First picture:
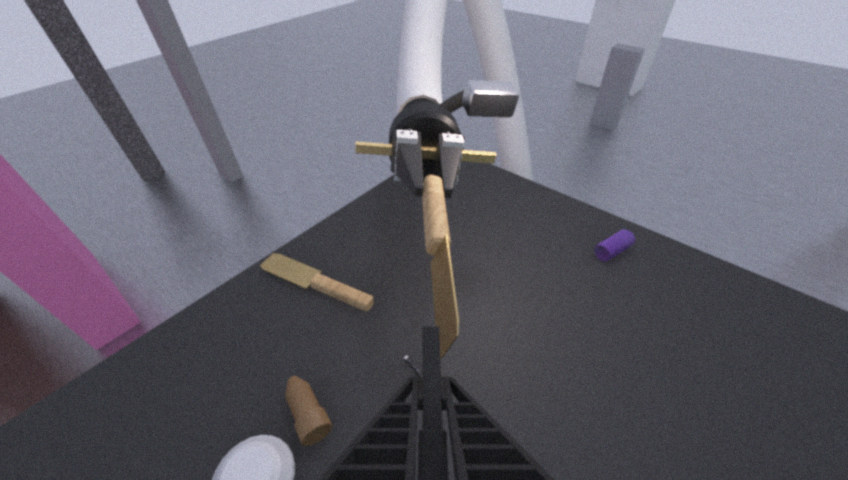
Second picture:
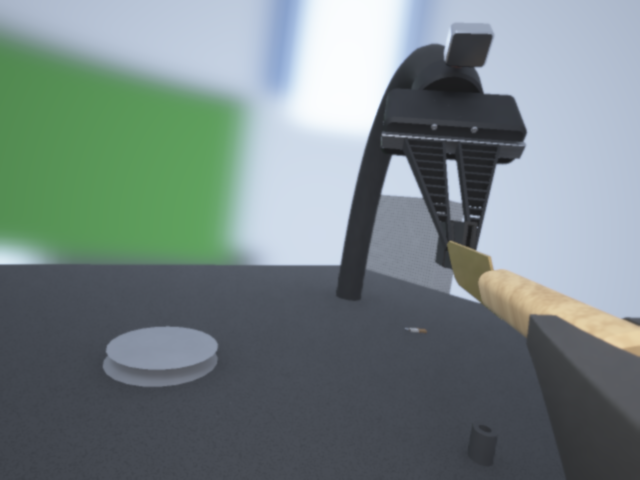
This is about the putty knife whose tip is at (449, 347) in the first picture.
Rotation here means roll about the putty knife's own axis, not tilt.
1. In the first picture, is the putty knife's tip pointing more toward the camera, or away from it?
Toward

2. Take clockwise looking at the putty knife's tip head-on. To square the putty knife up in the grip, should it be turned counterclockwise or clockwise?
Counterclockwise

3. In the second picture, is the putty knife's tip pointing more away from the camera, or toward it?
Away
